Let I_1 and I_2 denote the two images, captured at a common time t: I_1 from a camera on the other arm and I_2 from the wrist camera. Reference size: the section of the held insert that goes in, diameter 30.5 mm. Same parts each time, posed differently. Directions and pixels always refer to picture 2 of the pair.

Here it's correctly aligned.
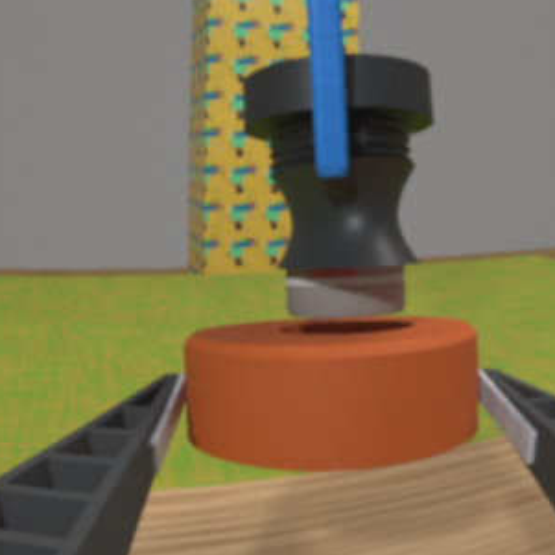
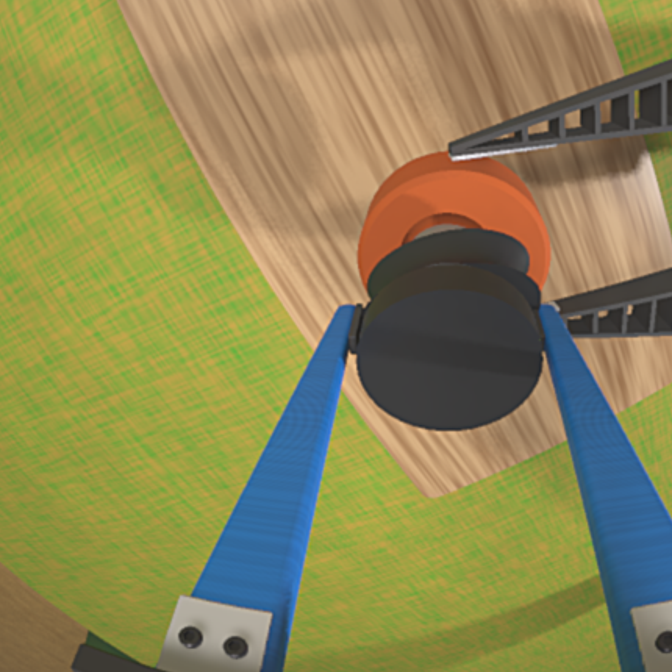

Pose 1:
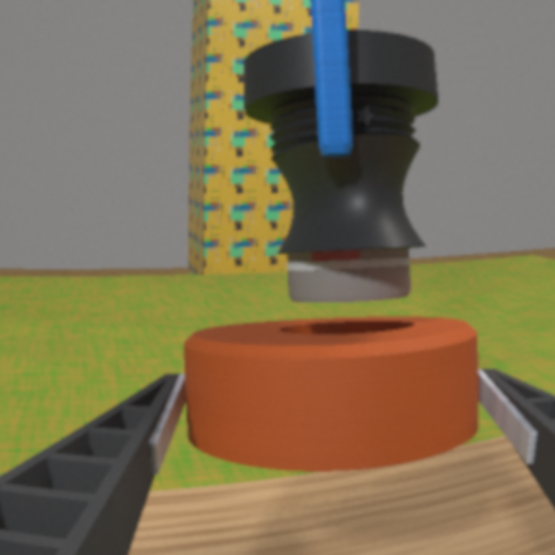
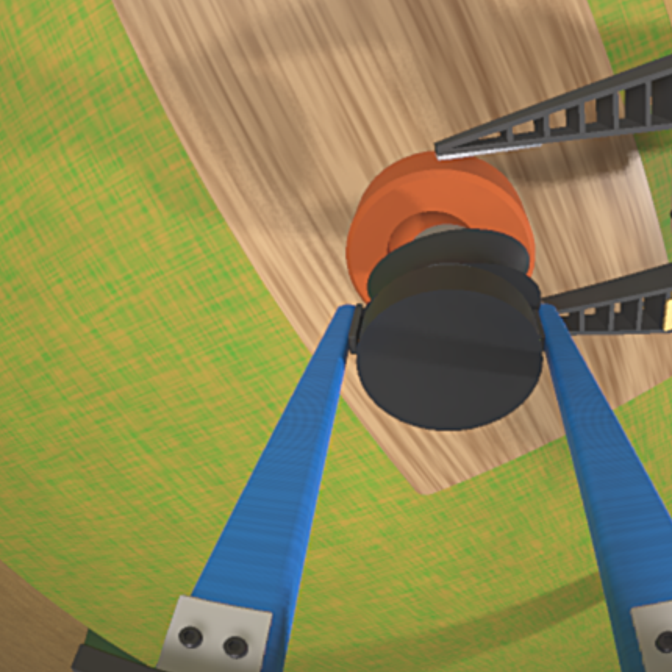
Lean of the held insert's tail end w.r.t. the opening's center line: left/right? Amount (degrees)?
0°
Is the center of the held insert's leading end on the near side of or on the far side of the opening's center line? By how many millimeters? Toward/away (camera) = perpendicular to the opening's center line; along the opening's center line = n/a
1.0 mm to the near side
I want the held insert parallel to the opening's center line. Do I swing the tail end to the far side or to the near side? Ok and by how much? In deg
0°

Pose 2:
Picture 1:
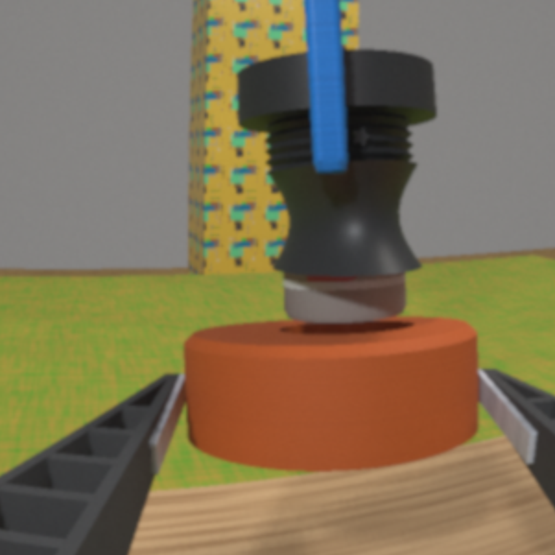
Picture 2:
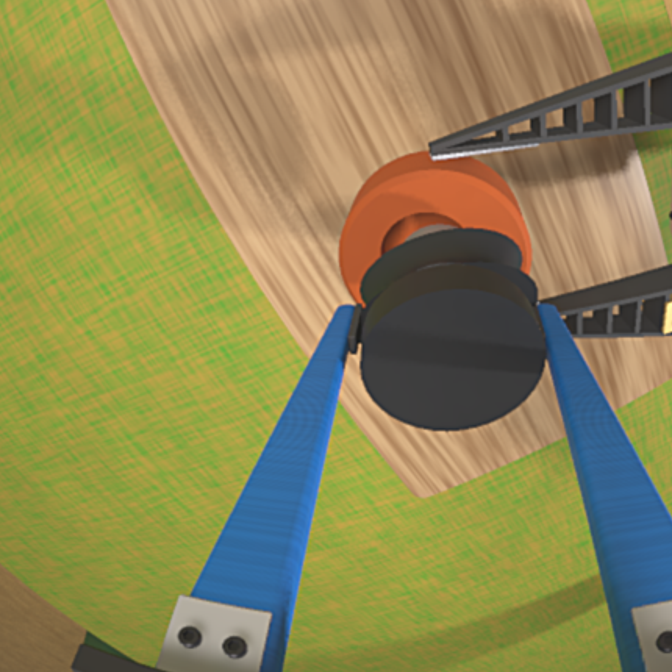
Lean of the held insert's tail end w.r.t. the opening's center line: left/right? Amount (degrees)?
4° right
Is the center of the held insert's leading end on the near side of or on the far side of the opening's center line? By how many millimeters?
0.1 mm to the far side
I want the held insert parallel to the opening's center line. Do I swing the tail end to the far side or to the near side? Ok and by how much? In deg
0°

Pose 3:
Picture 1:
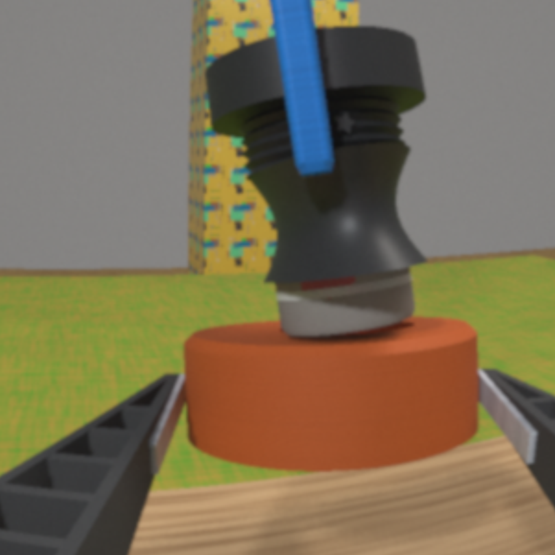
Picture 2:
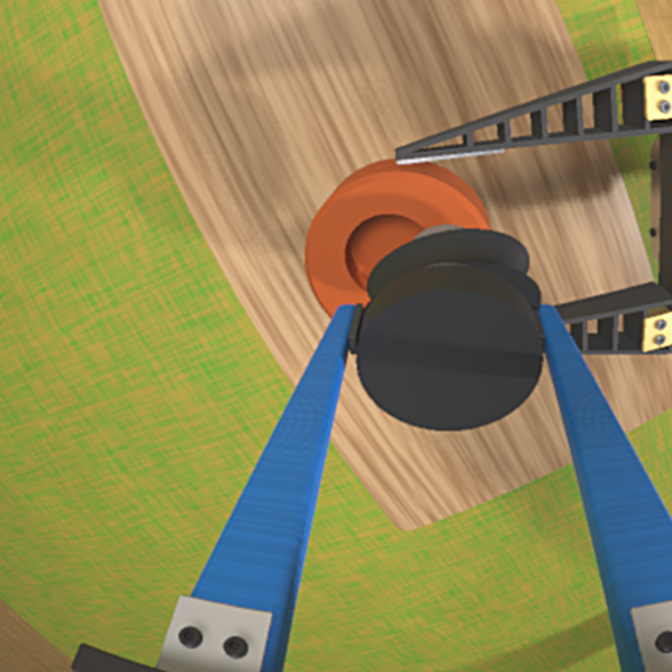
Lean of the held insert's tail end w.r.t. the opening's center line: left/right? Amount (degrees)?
2° right
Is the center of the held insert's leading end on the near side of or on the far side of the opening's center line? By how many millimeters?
3.9 mm to the near side
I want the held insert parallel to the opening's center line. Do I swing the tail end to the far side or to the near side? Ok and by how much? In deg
6° to the near side

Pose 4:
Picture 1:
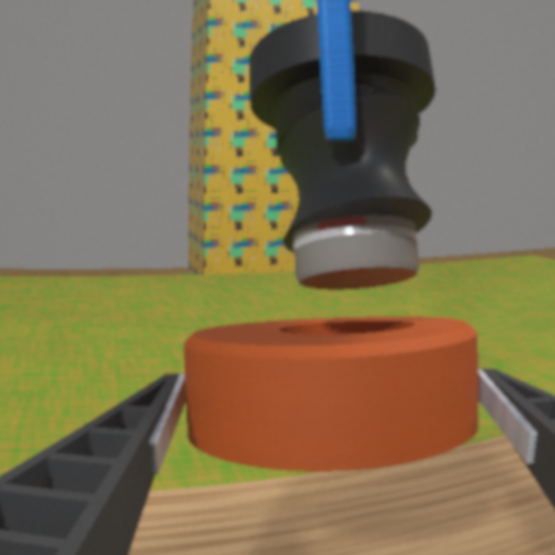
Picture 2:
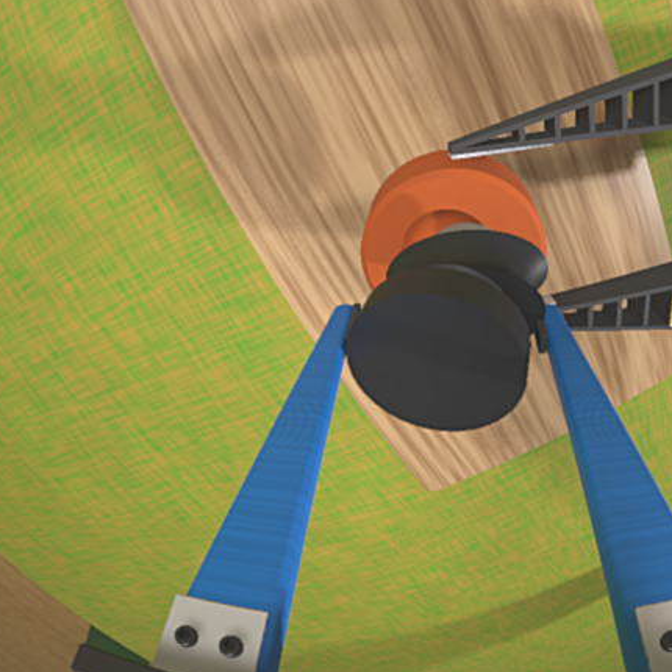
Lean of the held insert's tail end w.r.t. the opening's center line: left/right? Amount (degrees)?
12° left
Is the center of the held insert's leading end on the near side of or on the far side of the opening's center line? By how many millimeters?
2.6 mm to the near side
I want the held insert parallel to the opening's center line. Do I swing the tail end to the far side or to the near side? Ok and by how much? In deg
1° to the near side
